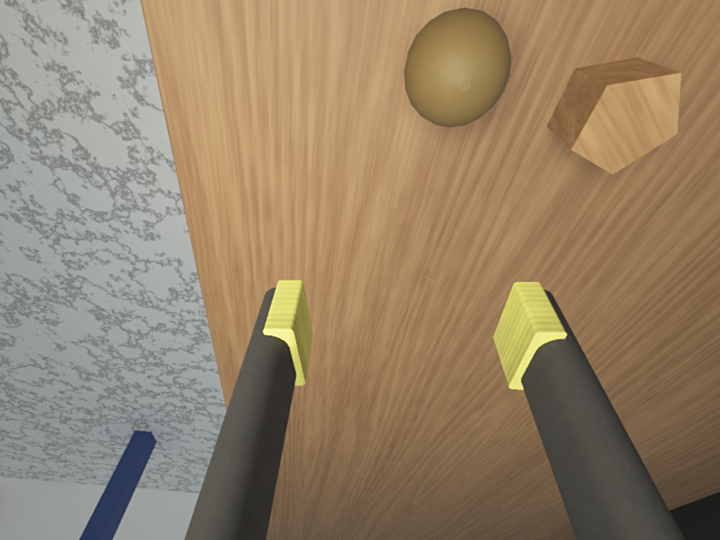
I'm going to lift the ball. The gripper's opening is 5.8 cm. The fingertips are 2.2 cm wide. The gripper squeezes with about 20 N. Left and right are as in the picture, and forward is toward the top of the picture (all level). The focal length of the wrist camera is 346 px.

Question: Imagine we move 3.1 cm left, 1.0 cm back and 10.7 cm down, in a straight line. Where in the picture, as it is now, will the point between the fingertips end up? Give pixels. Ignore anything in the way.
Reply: (334, 177)

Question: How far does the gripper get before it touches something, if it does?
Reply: All the way

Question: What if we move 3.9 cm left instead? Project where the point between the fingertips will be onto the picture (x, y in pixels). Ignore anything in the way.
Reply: (275, 307)

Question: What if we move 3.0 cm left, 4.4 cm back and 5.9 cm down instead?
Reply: (330, 281)
